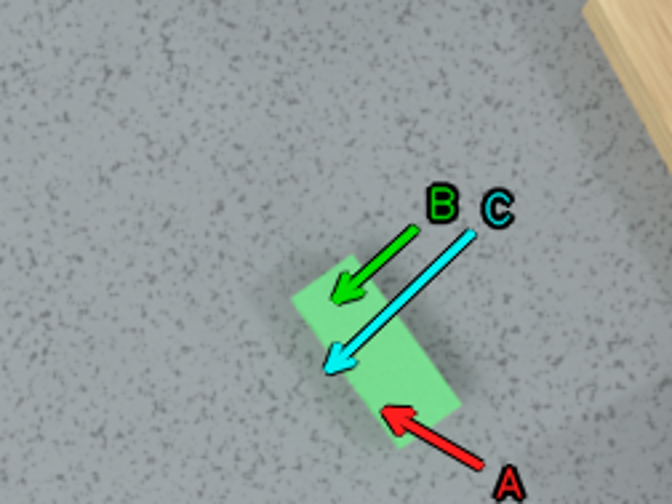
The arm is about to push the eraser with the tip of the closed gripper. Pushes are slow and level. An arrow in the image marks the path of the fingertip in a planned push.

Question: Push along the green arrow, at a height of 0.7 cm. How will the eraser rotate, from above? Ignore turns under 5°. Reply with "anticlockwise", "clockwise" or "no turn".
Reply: anticlockwise
